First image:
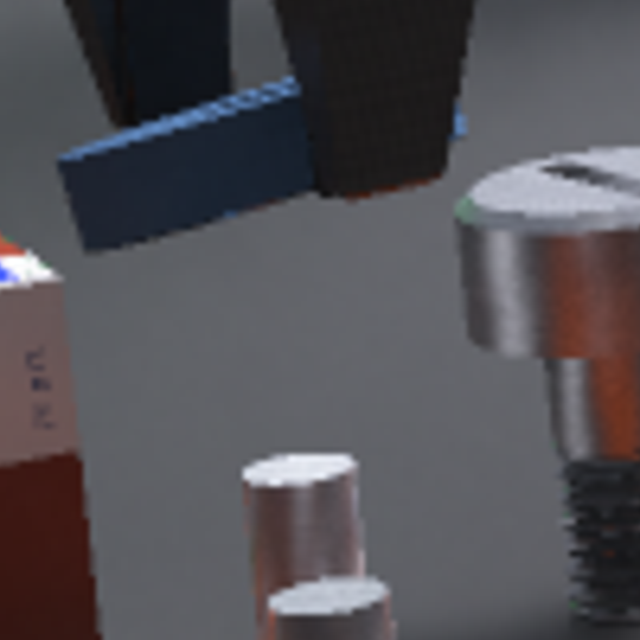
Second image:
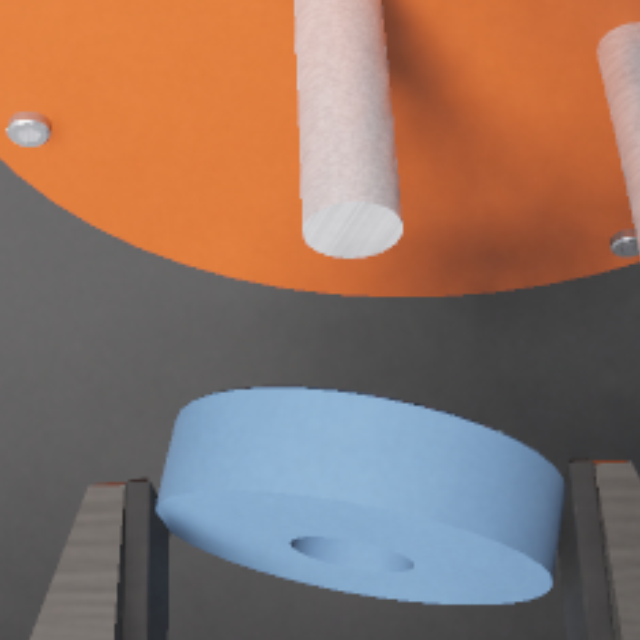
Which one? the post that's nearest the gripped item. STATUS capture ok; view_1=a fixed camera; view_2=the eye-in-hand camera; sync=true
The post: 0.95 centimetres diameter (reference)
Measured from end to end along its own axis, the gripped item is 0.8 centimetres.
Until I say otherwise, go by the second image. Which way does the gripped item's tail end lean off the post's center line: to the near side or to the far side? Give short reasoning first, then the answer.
If it were straight, the gripped item would be seen about 67° from end-on
It's seen about 73° from end-on
Its tail end leans 73 - 67 = 6° to the far side, so its leading end points to the near side
=> Far side

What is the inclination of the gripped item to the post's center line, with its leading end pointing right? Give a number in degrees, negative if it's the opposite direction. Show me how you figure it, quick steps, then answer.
Leading end at (369, 461)
10 mm back along its center line: (348, 575)
If it were straight, that would be at (376, 573)
The difference has a component of 28.1 px left
At about 12.19 px/mm, that's 28.1 / 12.19 = 2.3 mm
Its tail end leans asin(2.3 / 10) = 13° that way, so its leading end points right
=> 13

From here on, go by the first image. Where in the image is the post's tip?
(297, 468)

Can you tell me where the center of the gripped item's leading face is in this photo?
(276, 193)

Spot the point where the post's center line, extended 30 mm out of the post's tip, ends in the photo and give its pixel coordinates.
(261, 124)

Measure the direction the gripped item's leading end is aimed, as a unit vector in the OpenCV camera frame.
[0.29, 0.96, 0.00]

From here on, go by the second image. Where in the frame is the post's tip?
(353, 231)

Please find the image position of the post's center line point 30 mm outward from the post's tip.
(371, 531)

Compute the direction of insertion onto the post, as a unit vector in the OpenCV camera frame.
[-0.04, -0.91, 0.41]

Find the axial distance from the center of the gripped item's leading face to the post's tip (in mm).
23.9 mm

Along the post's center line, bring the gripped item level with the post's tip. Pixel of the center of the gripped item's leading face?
(355, 227)

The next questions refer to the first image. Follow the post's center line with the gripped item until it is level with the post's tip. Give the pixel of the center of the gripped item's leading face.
(305, 467)
